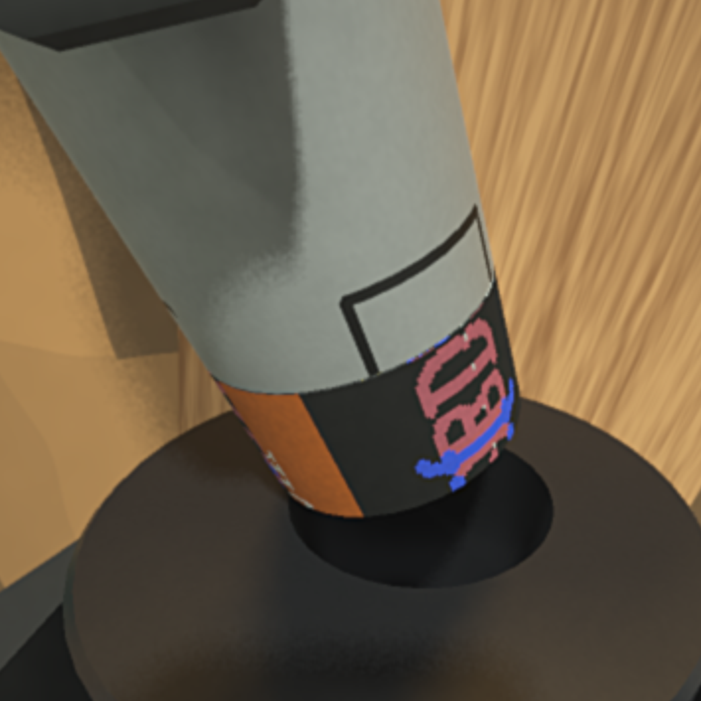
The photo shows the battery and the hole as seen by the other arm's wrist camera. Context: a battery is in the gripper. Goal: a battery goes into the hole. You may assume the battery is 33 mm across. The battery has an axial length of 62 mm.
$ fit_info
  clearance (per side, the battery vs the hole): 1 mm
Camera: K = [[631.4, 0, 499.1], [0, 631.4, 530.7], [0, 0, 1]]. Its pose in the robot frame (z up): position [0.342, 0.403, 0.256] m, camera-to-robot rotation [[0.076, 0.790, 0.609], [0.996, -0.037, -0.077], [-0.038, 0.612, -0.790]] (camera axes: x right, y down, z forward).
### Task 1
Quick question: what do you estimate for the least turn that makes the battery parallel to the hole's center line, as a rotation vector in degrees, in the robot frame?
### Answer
[-2, -10, -16]
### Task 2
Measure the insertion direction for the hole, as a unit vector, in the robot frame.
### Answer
[0.98, -0.17, -0.03]
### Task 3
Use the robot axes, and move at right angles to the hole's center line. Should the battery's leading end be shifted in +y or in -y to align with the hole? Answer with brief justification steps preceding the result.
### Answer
Move right ≈ 3.7 mm, along [0.17, 0.98, -0.14]
Move away from the camera ≈ -4.4 mm, along [-0.05, -0.14, -0.99]
y: 3.7 × 0.98 + -4.4 × -0.14 = 4.2 mm
=> +y
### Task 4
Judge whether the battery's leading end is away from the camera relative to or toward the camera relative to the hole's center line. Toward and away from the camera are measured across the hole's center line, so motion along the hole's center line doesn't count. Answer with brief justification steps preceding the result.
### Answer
Tip at (396,422), hole at (424,495)
Gap along the axis ≈ 8.5 mm
Pushed straight in, it lands at (397,476)
Its miss has a component of 19.0 px away from the camera
Scale that way ≈ 4.3 px/mm
Offset = 19.0 / 4.3 = 4.4 mm
=> Away
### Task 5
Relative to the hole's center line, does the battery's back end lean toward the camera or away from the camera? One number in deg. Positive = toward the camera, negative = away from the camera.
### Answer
+9
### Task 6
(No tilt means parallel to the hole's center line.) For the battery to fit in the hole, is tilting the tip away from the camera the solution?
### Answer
No
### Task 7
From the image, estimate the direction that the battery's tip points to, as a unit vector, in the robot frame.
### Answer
[0.97, 0.11, -0.21]
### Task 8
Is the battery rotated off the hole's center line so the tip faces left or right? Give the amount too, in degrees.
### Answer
Right, 17°
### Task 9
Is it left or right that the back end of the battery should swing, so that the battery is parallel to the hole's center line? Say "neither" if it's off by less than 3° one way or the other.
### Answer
Right
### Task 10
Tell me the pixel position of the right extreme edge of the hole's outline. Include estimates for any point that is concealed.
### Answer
(551,498)
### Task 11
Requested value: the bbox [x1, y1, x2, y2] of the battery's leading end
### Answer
[275, 347, 521, 517]
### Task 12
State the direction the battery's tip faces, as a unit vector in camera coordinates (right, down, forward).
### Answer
[0.19, 0.63, 0.75]
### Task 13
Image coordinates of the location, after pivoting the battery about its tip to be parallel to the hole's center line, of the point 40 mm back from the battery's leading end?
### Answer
(393,33)
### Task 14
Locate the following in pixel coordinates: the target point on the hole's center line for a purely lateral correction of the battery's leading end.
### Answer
(426,441)
